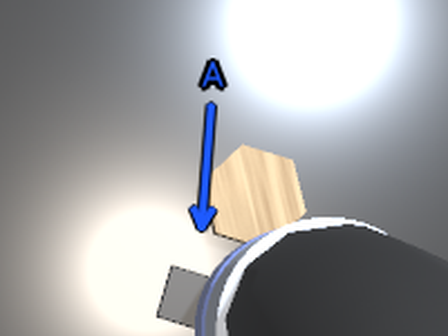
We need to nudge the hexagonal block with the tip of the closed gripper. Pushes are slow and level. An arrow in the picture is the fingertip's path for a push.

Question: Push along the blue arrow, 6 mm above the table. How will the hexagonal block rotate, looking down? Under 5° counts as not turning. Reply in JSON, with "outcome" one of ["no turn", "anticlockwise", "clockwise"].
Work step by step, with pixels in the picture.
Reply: The push goes from (211, 106) to (201, 227).
In the picture, it goes mostly down.
The center of mass is at (253, 197).
The push's line passes left of the center of mass.
Pushing down, left of the center of mass, turns it counterclockwise.
Answer: {"outcome": "anticlockwise"}
